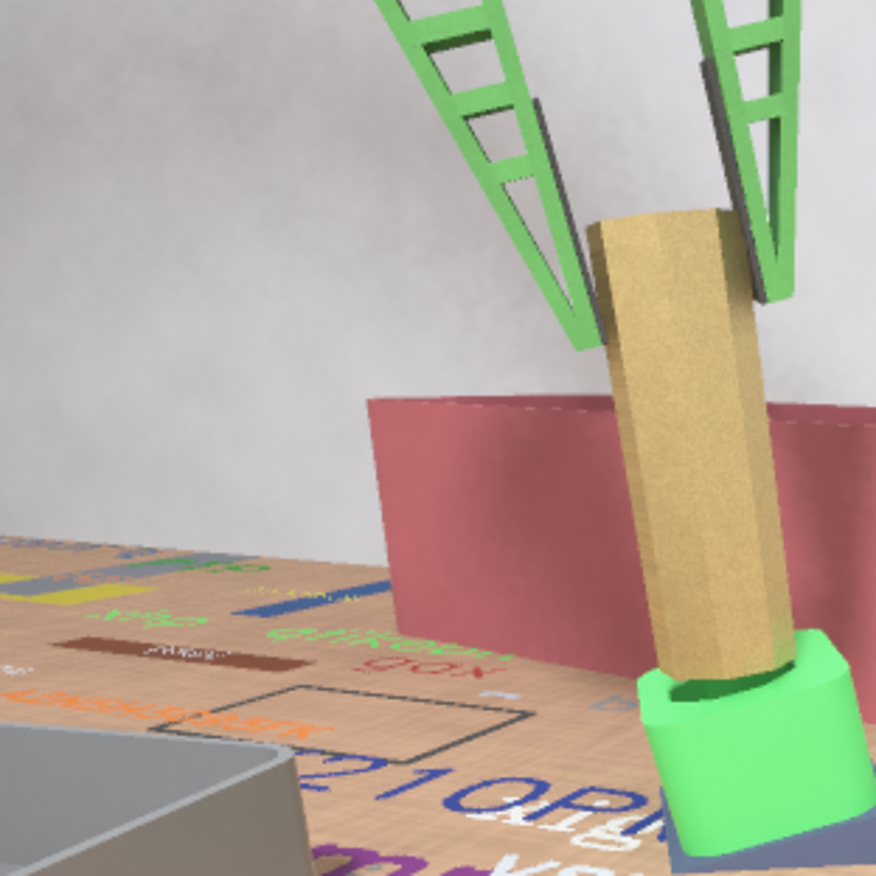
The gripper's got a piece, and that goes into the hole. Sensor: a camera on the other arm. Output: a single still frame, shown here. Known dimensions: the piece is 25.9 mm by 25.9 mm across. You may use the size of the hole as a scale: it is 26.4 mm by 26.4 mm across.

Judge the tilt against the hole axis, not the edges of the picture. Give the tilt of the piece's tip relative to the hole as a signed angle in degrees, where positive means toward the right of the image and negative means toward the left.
-7°
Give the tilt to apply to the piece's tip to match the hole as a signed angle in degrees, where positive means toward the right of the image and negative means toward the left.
+7°
